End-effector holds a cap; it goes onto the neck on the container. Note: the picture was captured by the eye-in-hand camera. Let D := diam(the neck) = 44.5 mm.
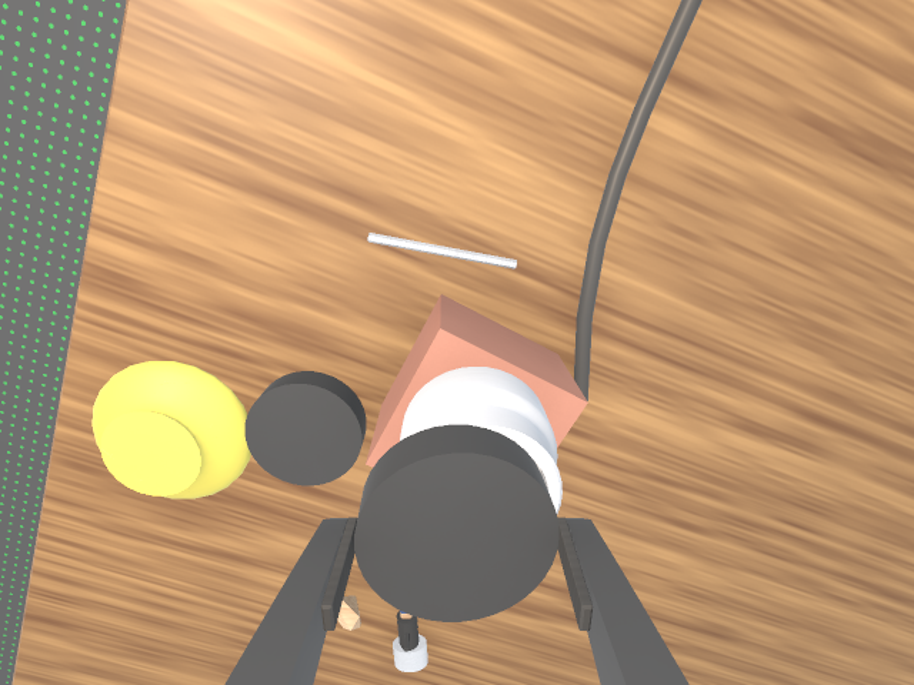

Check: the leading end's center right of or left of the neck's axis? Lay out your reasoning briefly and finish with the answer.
Leading end at (454, 506), neck at (482, 498)
Gap along the axis ≈ 6.3 mm
Pushed straight on, it lands at (454, 492)
Its miss has a component of 27.5 px left
Scale that way ≈ 3.66 px/mm
Offset = 27.5 / 3.66 = 7.5 mm
Answer: left
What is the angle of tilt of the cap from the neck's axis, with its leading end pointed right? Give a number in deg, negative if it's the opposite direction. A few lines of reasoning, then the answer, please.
Leading end at (454, 506)
10 mm back along its center line: (457, 532)
If it were straight, that would be at (455, 533)
The difference has a component of 1.6 px right
At about 4.15 px/mm, that's 1.6 / 4.15 = 0.4 mm
Its tail end leans asin(0.4 / 10) = 2° that way, so its leading end points left
Answer: -2
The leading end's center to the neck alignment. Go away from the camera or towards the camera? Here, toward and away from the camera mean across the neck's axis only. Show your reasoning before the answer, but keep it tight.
Leading end at (454, 506), neck at (482, 498)
Gap along the axis ≈ 6.3 mm
Pushed straight on, it lands at (454, 492)
Its miss has a component of 8.9 px towards the camera
Scale that way ≈ 3.08 px/mm
Offset = 8.9 / 3.08 = 2.9 mm
Answer: away
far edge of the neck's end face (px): (486, 560)
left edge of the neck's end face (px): (404, 504)
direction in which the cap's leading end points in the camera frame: [-0.06, -0.31, 0.95]
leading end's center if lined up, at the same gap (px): (484, 513)
